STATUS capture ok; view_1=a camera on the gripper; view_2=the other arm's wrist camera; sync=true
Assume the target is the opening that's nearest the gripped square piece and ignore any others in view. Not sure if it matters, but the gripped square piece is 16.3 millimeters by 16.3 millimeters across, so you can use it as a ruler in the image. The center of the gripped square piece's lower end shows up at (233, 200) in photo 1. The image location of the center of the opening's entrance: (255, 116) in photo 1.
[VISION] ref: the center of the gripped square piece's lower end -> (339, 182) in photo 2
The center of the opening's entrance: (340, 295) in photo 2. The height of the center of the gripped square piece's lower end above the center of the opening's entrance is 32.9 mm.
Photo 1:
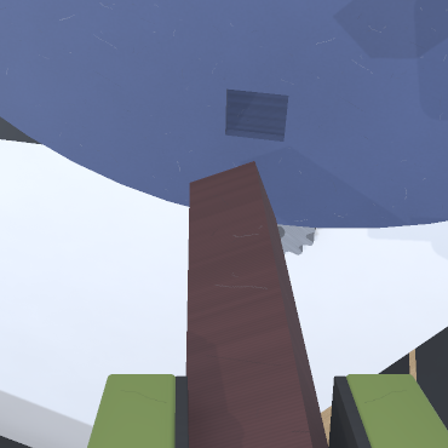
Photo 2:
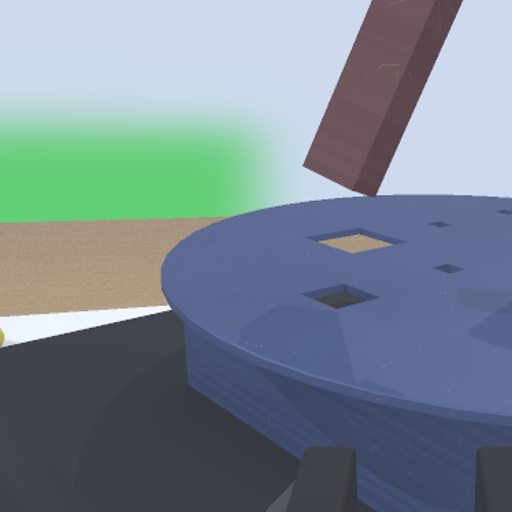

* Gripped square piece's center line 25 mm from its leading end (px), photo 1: (239, 254)
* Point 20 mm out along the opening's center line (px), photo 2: (341, 229)
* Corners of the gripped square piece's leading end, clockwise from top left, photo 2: (302, 166), (328, 175), (374, 198), (352, 190)
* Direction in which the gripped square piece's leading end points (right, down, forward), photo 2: [-0.42, 0.89, 0.20]
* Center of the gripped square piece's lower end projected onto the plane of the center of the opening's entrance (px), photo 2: (338, 294)
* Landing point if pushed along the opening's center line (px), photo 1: (250, 114)

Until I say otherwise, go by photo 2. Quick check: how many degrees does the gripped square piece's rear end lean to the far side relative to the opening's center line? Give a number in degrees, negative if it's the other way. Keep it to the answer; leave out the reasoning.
6

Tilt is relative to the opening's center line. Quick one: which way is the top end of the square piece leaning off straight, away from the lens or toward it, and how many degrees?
Away from the lens, 6°

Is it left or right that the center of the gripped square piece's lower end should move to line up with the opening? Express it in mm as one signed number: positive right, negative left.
0.6

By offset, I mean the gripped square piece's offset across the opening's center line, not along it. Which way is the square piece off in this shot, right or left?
It's off to the left.

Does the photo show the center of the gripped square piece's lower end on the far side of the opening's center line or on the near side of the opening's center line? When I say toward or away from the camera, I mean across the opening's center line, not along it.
Far side

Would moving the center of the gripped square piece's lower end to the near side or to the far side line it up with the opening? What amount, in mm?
1.5 mm to the near side

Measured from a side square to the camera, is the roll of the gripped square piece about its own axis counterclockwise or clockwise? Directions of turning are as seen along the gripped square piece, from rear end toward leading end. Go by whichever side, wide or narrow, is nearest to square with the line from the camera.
Clockwise

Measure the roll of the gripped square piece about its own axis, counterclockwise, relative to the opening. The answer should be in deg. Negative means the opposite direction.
22

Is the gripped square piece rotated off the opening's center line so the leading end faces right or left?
Left

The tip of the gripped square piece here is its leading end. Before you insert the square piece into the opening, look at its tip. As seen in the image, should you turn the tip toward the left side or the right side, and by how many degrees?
The right side, 23 degrees
